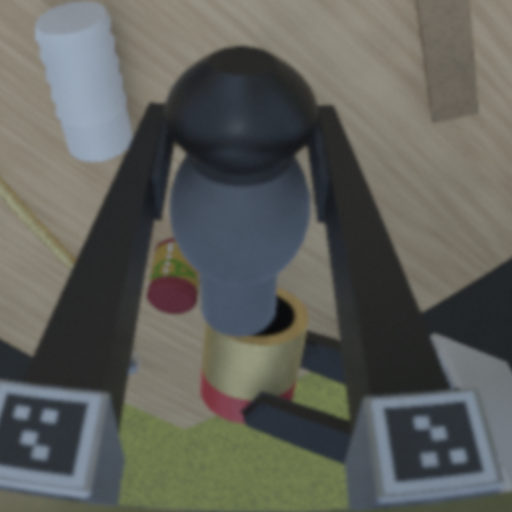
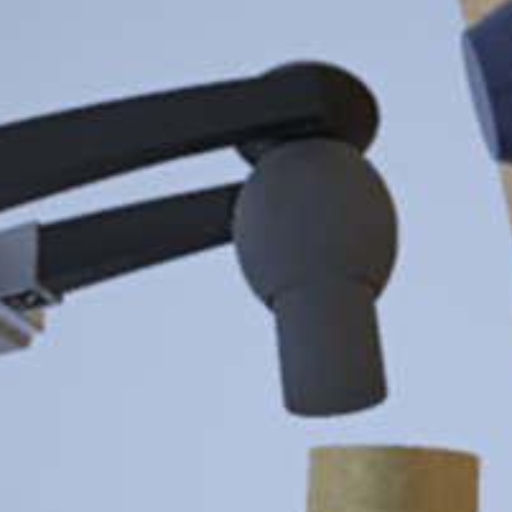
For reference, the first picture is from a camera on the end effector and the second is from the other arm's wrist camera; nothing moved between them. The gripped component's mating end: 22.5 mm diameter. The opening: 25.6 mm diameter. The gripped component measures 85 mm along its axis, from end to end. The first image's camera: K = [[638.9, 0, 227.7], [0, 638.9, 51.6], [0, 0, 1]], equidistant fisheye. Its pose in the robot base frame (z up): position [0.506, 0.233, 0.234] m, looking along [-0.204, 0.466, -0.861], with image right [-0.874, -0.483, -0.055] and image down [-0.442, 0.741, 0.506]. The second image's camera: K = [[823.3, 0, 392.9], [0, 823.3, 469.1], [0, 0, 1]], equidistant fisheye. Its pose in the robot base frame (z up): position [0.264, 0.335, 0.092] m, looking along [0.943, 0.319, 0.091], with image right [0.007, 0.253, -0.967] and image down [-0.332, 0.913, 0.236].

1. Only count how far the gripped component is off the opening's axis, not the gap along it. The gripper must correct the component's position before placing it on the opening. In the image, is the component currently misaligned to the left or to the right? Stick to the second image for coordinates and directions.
To the left
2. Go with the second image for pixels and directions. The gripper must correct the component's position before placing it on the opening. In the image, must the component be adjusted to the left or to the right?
To the right
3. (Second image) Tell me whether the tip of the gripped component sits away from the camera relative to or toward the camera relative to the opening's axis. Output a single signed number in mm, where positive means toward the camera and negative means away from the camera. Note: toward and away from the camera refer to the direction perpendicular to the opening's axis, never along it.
-9.1
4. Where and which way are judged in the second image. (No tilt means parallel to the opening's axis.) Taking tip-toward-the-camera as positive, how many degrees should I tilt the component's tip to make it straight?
-6 degrees
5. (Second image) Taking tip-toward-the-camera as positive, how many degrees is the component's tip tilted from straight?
6 degrees
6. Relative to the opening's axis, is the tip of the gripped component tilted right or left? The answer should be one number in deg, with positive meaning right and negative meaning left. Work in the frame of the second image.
10
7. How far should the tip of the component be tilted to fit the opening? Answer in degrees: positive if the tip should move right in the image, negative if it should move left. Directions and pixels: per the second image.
-10°
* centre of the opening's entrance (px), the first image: x=257, y=312
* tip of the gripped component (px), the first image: x=237, y=310
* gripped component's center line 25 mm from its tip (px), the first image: x=239, y=251
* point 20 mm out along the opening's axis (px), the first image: x=263, y=263
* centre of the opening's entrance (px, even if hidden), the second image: x=394, y=454
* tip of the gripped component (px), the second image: x=336, y=404
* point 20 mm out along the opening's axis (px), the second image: x=398, y=356
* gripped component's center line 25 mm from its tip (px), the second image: x=323, y=295
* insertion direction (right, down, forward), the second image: [-0.04, 1.00, -0.08]
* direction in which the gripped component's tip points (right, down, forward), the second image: [0.13, 0.98, -0.17]
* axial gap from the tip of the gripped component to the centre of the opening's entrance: 11.0 mm
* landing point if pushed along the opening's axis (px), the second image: x=333, y=456
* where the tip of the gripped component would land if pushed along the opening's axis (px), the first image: x=234, y=336
